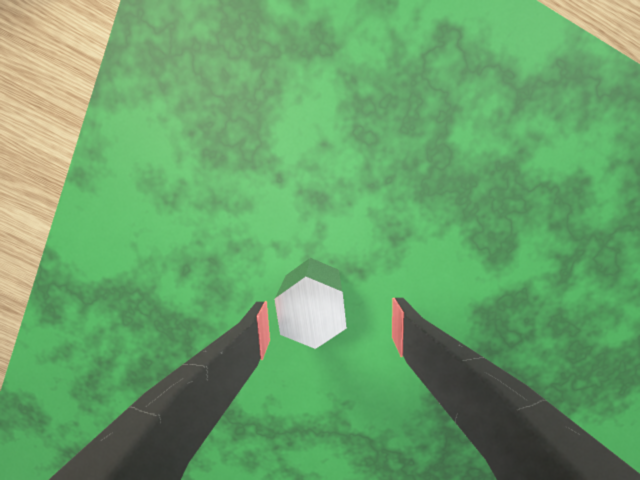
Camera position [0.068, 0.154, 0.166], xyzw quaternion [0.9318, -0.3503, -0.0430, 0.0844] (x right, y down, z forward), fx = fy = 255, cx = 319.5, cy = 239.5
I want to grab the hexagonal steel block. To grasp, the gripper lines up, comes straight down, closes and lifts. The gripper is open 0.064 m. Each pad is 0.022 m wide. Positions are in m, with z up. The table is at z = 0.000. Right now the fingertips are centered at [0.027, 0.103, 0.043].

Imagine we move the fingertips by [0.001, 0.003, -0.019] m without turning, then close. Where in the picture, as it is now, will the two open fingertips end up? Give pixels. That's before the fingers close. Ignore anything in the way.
[273, 300] and [381, 297]

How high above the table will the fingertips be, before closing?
0.024 m

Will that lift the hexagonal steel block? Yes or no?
Yes

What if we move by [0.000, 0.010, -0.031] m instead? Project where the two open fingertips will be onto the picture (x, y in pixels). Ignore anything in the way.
[268, 285] and [369, 282]

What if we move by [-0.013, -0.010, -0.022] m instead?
[272, 327] and [377, 324]

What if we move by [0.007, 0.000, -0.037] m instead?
[288, 286] and [385, 283]
